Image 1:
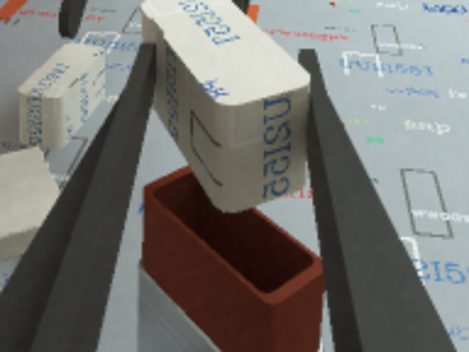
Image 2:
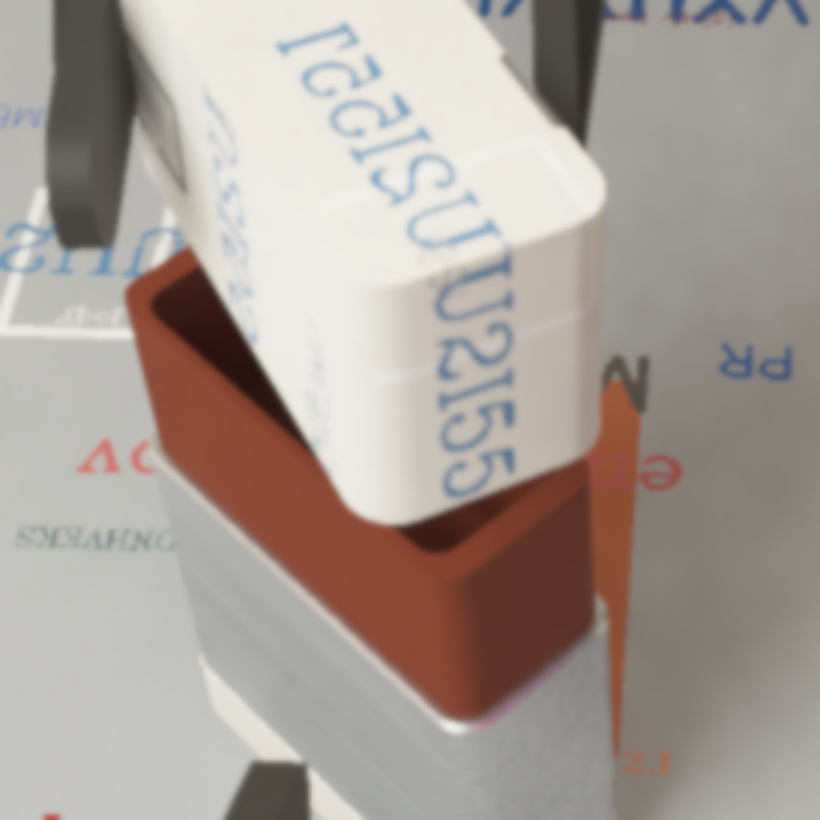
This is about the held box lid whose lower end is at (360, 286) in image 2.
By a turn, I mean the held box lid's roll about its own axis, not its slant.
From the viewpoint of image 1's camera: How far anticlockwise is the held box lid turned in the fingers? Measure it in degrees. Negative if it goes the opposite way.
26
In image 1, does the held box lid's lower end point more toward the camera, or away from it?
away
